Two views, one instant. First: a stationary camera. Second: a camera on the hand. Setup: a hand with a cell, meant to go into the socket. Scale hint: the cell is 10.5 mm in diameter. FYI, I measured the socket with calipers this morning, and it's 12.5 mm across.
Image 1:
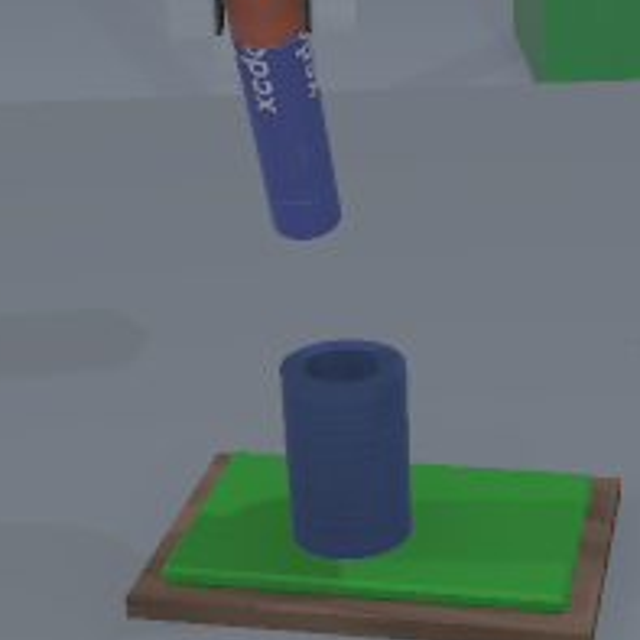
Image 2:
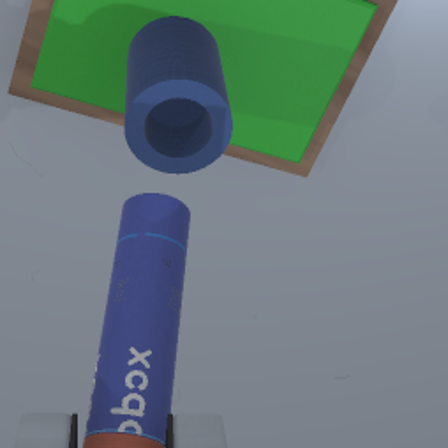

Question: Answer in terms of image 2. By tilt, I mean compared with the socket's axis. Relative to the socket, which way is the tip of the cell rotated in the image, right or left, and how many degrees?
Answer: Right, 8 degrees
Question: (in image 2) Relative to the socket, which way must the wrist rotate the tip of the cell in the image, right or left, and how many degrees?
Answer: Left, 8 degrees
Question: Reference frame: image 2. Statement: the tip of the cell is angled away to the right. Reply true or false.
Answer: true
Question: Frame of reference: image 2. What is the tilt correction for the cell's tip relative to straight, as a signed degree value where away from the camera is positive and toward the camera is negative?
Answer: +21°
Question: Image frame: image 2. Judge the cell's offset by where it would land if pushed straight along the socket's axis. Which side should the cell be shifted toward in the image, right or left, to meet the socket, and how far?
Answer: Right, 4 mm
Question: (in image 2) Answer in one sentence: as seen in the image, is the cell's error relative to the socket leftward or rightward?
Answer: Its error is leftward.
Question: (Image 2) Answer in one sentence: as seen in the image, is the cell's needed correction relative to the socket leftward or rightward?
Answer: Its needed correction is rightward.
